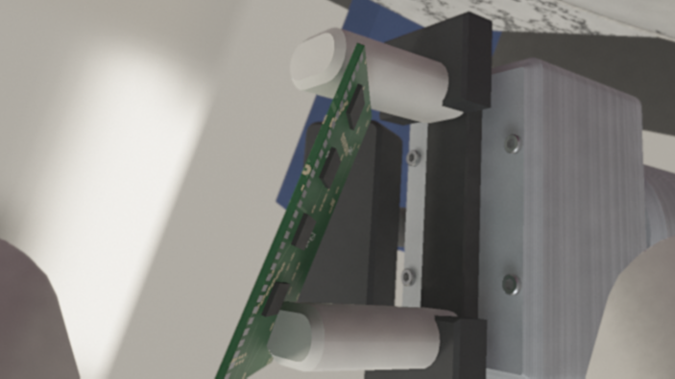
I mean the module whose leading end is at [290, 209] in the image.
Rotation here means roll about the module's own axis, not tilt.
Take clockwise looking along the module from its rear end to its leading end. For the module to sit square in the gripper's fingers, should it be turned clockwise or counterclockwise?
clockwise

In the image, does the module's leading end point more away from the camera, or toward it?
toward
